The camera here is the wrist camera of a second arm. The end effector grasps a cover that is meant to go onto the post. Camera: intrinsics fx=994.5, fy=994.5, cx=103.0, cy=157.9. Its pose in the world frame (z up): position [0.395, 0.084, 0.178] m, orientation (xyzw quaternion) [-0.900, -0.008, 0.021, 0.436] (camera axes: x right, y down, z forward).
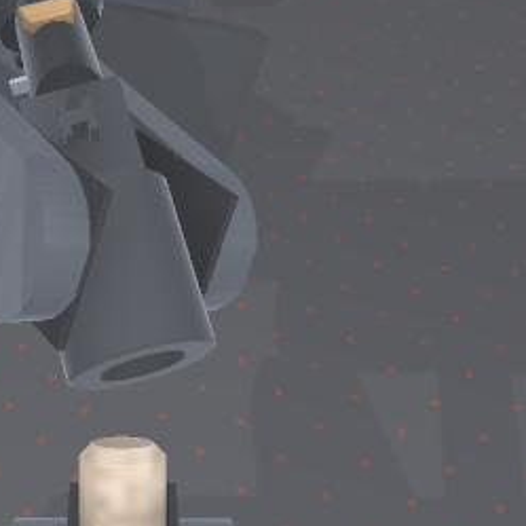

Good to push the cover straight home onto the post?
No. Tilt the cover's tail end 15 degrees right and 19 degrees toward the camera, pivoting on its leading end. Shift the cover 2 mm left. Then push it straight on.

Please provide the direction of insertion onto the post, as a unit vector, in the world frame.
[0.00, -0.69, -0.73]

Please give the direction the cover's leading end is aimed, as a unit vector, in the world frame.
[0.26, -0.85, -0.45]

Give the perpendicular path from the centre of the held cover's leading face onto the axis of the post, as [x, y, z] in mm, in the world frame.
[-1.7, -0.4, 0.4]

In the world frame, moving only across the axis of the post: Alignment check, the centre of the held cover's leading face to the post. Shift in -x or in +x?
-x
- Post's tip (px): (122, 442)
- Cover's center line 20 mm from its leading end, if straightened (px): (141, 135)
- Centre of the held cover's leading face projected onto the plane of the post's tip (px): (143, 441)
